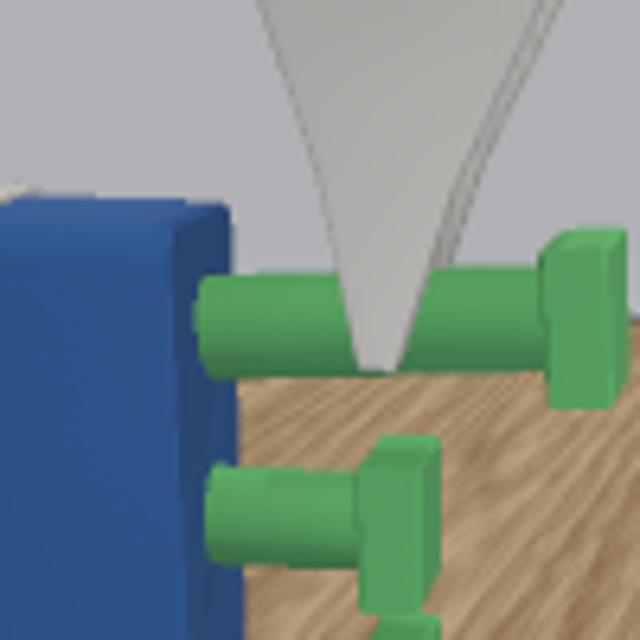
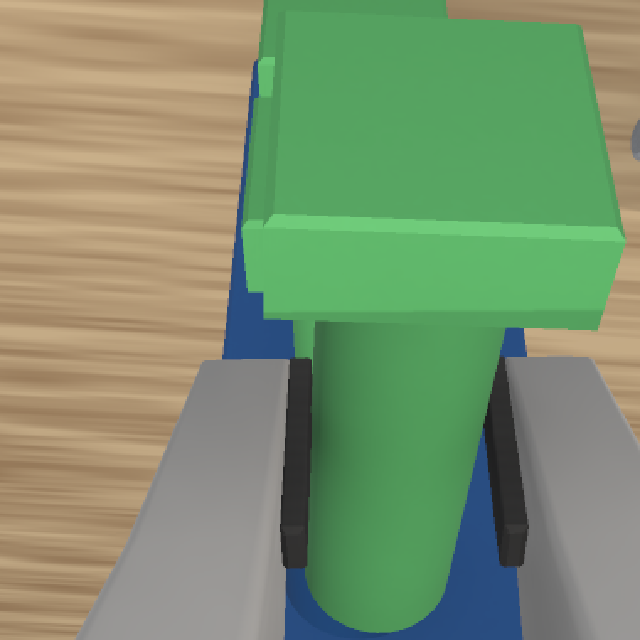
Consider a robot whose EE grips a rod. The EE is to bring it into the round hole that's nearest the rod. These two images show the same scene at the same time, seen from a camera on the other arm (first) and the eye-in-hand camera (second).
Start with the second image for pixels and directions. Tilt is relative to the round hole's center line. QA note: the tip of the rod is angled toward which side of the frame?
Left
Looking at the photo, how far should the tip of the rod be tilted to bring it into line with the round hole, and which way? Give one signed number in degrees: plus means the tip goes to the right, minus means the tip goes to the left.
3.7°
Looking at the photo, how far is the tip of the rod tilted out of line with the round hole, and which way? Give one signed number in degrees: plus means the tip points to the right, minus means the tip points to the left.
-3.7°
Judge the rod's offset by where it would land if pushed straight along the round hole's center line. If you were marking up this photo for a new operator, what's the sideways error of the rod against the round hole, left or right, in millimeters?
Right, 1.5 mm
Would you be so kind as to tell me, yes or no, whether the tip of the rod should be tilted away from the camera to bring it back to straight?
No
